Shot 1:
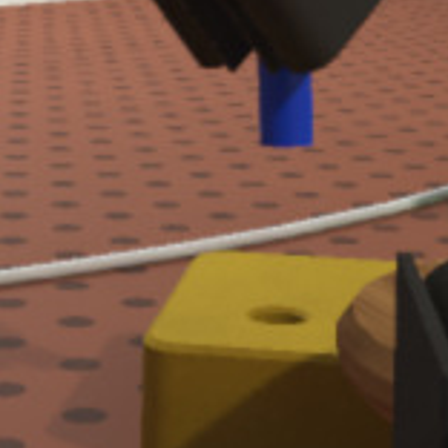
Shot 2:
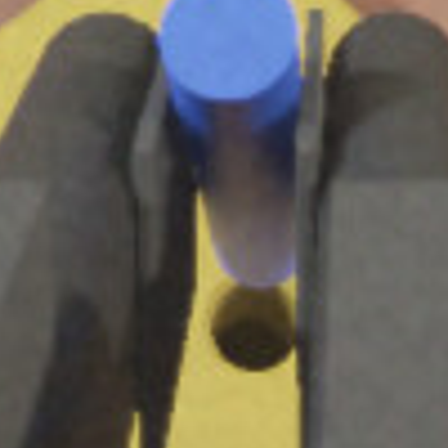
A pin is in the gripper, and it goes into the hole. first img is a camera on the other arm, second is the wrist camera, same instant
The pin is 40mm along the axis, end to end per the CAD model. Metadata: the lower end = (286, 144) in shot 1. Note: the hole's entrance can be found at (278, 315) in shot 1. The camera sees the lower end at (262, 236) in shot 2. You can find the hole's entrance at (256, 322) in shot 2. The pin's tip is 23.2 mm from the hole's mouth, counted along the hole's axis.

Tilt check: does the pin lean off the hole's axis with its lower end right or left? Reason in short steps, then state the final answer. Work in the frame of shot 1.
Lower end at (286, 144)
10 mm back along its center line: (284, 69)
If it were straight, that would be at (288, 70)
The difference has a component of 4.2 px left
At about 7.51 px/mm, that's 4.2 / 7.51 = 0.6 mm
Its back end leans asin(0.6 / 10) = 3° that way, so its lower end points right
So: Right

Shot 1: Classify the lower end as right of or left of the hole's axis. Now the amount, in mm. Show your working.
Lower end at (286, 144), hole at (278, 315)
Gap along the axis ≈ 23.2 mm
Pushed straight in, it lands at (281, 313)
Its miss has a component of 2.8 px right
Scale that way ≈ 7.43 px/mm
Offset = 2.8 / 7.43 = 0.4 mm
So: Right, 0.4 mm

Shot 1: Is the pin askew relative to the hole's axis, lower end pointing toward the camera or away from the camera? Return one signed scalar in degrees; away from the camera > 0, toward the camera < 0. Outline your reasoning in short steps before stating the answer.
If it were straight, the pin would be seen about 80° from end-on
It's seen about 84° from end-on
Its back end leans 84 - 80 = 4° away from the camera, so its lower end points toward the camera
So: -4
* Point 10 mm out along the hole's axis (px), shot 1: (280, 242)
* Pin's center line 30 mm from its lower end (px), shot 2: (239, 94)
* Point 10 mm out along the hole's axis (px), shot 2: (260, 293)
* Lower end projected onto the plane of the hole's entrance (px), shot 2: (251, 312)
